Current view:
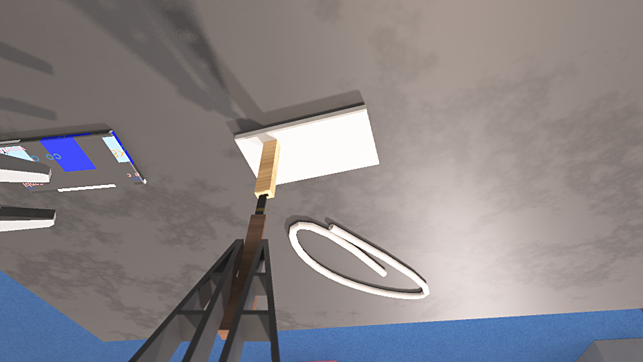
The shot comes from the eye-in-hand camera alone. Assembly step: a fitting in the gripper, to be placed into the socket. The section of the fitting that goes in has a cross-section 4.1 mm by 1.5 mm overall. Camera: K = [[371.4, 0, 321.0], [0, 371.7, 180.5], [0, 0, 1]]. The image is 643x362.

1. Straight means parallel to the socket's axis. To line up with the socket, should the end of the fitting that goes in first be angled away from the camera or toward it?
toward

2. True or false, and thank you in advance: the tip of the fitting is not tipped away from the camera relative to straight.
False

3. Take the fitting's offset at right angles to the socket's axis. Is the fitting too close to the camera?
Yes.

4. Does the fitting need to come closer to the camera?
No.

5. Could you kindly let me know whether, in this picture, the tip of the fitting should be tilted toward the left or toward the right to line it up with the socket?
The tip should be tilted toward the left.

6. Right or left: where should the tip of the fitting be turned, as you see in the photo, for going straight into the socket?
left
